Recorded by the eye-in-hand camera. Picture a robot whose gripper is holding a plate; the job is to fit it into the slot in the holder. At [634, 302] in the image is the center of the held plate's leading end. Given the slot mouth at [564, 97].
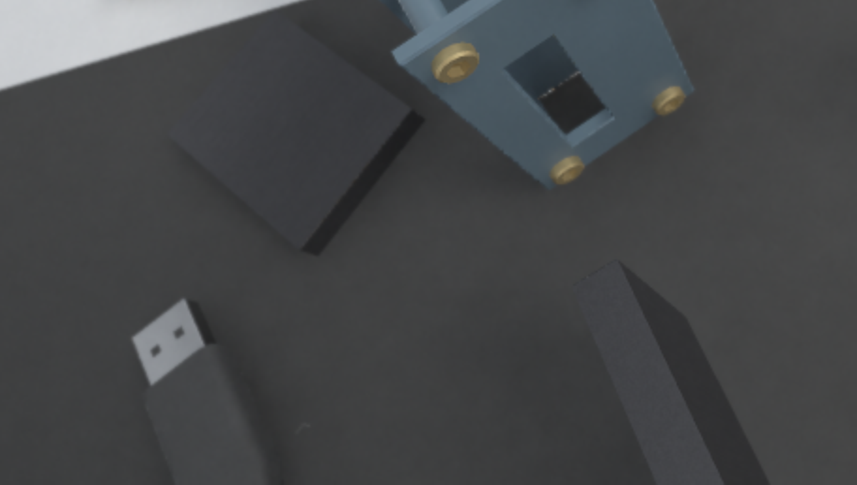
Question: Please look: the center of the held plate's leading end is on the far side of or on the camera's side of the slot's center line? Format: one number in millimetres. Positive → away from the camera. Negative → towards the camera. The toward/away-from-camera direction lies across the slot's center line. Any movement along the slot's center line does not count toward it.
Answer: +2.2
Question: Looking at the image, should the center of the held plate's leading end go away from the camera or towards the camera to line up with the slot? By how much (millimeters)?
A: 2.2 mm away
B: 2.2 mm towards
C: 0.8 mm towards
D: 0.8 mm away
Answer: B
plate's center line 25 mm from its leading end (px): [713, 470]
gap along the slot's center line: 33.5 mm
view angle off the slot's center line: 62.9°
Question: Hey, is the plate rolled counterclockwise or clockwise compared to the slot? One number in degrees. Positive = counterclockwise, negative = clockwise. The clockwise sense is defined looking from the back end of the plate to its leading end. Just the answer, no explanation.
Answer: +2.0
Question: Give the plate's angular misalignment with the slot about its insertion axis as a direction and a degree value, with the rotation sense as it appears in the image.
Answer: anticlockwise 2.0 deg
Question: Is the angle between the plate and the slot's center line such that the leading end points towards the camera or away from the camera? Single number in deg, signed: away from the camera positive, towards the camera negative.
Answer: +6.3
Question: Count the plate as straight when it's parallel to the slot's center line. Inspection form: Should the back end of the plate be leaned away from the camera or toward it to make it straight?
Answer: The back end should be leaned 6.3° away from the camera.
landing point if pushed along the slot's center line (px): [528, 126]
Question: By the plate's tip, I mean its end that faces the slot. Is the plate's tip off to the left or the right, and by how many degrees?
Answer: The right, 5.4°
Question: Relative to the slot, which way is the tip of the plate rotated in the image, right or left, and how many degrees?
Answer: Right, 5.4 degrees
